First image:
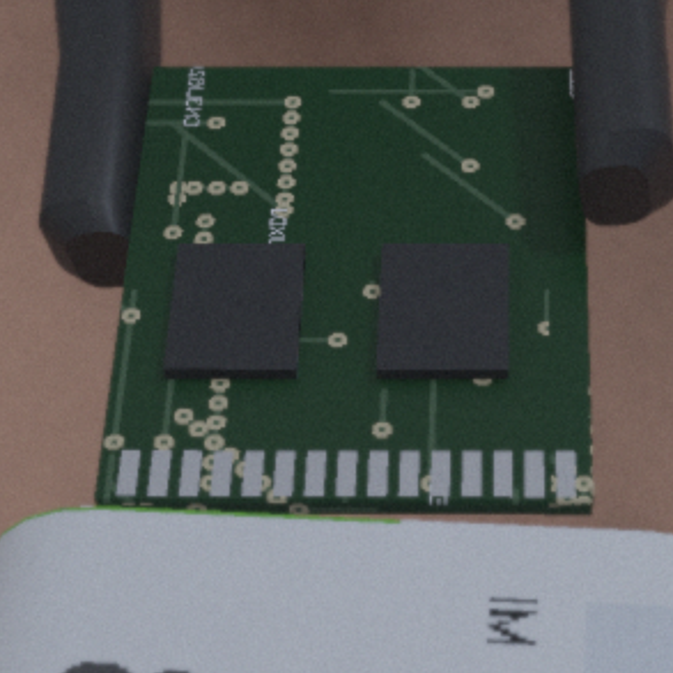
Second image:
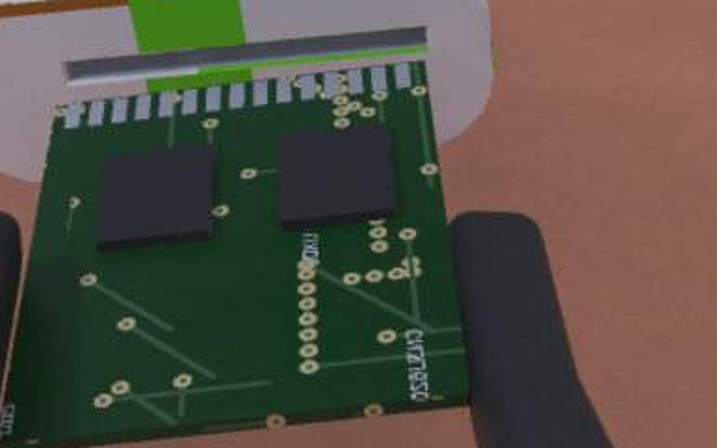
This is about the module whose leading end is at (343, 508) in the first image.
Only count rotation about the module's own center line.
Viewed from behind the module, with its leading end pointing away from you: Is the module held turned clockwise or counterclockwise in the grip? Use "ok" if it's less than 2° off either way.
counterclockwise
